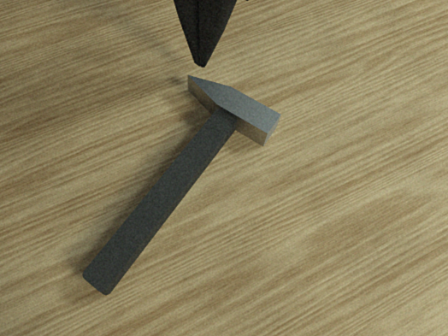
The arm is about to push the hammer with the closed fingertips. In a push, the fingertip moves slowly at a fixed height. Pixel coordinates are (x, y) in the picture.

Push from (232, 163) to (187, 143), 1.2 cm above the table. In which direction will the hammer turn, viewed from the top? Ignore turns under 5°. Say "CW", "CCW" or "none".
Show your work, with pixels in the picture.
In the picture, it goes mostly left.
The center of mass is at (229, 118).
The push's line passes below the center of mass.
Pushing left, below the center of mass, turns it clockwise.
Answer: CW
